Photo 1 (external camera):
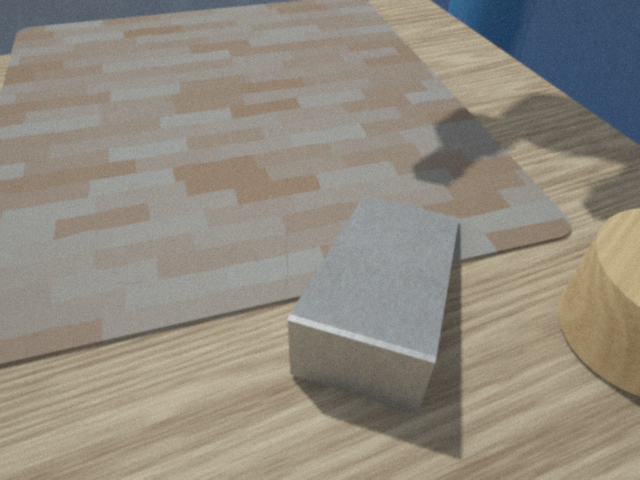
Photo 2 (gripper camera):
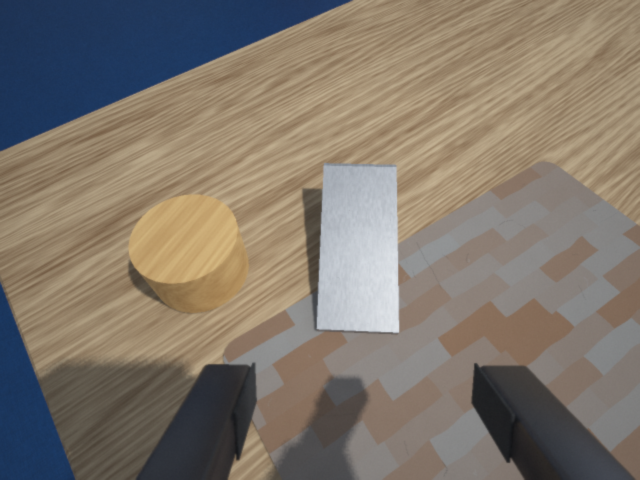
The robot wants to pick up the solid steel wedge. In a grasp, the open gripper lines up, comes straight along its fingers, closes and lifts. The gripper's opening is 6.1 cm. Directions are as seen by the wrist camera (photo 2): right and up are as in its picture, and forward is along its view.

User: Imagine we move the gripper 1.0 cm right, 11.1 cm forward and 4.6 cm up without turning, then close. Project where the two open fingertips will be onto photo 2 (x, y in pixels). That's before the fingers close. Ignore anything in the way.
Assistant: (305, 229) and (413, 229)

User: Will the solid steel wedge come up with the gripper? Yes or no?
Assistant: Yes

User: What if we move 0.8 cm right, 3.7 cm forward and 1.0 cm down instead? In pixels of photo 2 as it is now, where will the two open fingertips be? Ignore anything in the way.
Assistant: (292, 374) and (455, 375)

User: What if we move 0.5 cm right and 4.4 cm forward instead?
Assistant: (286, 341) and (441, 342)

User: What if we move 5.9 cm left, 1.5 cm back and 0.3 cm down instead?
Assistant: (5, 415) and (251, 417)

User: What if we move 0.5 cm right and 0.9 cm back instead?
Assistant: (269, 394) and (505, 396)
